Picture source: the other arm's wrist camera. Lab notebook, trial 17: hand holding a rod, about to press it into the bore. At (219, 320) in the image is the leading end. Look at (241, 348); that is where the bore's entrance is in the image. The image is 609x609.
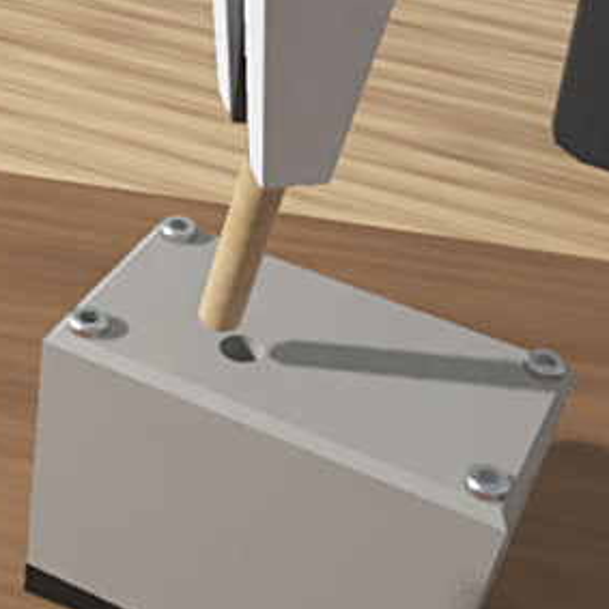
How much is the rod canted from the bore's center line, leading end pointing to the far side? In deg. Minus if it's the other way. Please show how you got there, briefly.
Leading end at (219, 320)
20 mm back along its center line: (247, 230)
If it were straight, that would be at (237, 215)
The difference has a component of 11.0 px to the near side
At about 3.54 px/mm, that's 11.0 / 3.54 = 3.1 mm
Its rear end leans asin(3.1 / 20) = 9° that way, so its leading end points to the far side
Answer: 9

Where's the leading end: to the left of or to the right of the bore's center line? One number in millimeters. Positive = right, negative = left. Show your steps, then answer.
Leading end at (219, 320), bore at (241, 348)
Gap along the axis ≈ 6.0 mm
Pushed straight in, it lands at (214, 348)
Its miss has a component of 26.5 px left
Scale that way ≈ 6.04 px/mm
Offset = 26.5 / 6.04 = 4.4 mm
Answer: -4.4

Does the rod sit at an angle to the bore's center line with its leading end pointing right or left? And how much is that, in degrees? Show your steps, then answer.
Leading end at (219, 320)
20 mm back along its center line: (247, 230)
If it were straight, that would be at (237, 215)
The difference has a component of 12.2 px right
At about 6.59 px/mm, that's 12.2 / 6.59 = 1.9 mm
Its rear end leans asin(1.9 / 20) = 5° that way, so its leading end points left
Answer: 5° left

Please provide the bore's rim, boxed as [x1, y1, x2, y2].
[218, 334, 263, 363]

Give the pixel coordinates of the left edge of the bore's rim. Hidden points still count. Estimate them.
(218, 344)

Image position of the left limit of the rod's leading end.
(203, 316)

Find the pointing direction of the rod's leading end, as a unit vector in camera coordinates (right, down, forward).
[-0.15, 0.62, 0.77]

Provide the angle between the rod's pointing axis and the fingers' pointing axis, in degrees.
12

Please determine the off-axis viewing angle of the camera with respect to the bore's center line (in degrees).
53

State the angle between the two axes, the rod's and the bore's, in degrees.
10
